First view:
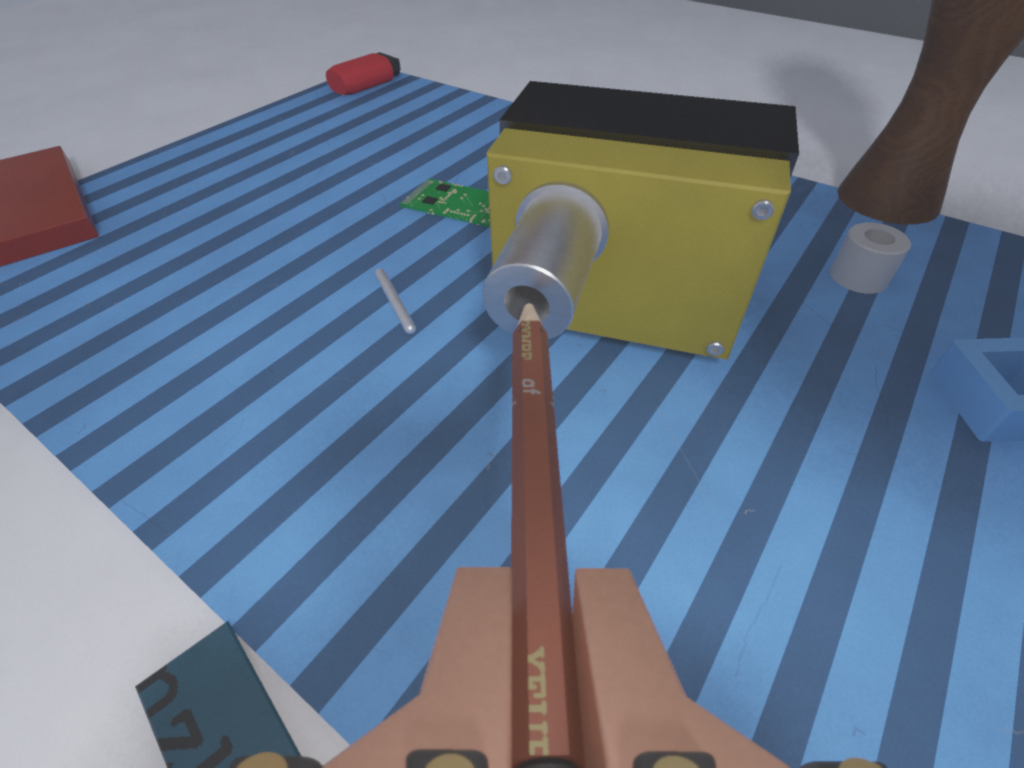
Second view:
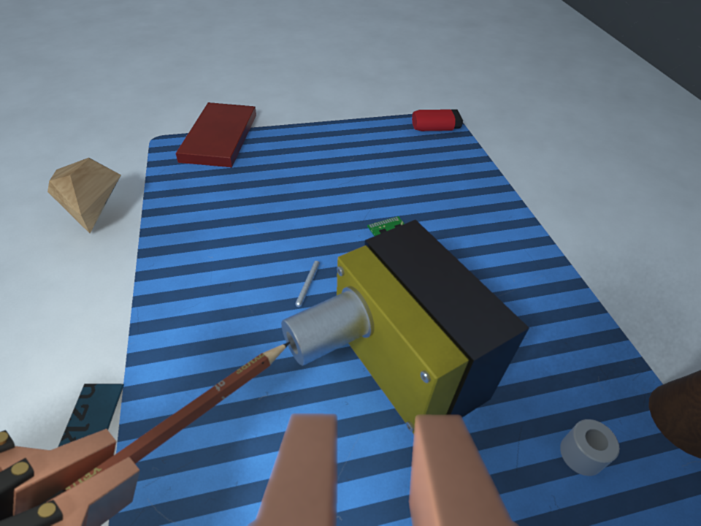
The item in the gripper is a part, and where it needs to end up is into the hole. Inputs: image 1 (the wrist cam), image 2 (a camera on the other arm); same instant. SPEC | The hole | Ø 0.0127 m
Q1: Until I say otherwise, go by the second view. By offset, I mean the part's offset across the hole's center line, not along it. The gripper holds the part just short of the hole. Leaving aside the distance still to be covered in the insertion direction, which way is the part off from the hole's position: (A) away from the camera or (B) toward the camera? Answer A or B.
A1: B
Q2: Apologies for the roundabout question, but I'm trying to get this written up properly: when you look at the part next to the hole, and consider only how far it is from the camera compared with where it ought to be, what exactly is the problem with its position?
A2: It's too close to the camera
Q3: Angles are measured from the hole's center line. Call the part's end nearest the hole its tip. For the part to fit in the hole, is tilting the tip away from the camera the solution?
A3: No
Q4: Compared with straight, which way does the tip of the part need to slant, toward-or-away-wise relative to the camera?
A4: Toward the camera
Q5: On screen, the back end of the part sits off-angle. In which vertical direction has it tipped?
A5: Down
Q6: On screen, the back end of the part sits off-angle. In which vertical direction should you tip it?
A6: Up
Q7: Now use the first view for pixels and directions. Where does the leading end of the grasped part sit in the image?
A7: (528, 300)
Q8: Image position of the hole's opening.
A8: (526, 305)
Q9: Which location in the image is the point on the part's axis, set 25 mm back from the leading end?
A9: (530, 353)
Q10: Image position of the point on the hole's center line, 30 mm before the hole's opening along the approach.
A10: (490, 383)
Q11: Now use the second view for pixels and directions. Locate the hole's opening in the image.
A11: (292, 342)
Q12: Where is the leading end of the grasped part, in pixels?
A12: (289, 342)
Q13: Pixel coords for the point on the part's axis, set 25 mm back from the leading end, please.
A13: (250, 369)
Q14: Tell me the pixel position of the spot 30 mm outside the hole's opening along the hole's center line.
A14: (236, 369)
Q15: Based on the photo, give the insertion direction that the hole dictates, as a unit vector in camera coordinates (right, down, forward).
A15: [0.85, -0.36, 0.39]
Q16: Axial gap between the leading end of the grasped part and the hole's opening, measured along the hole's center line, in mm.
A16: 1.7 mm
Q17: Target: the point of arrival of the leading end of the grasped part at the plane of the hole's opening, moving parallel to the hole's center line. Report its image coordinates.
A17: (292, 340)
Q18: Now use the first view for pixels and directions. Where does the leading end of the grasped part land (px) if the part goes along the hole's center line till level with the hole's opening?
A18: (530, 296)
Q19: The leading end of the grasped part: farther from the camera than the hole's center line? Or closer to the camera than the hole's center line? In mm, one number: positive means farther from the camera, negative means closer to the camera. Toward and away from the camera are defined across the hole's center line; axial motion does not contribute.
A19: -3.3
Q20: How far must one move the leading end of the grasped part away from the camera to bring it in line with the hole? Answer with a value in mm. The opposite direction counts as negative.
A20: +3.3
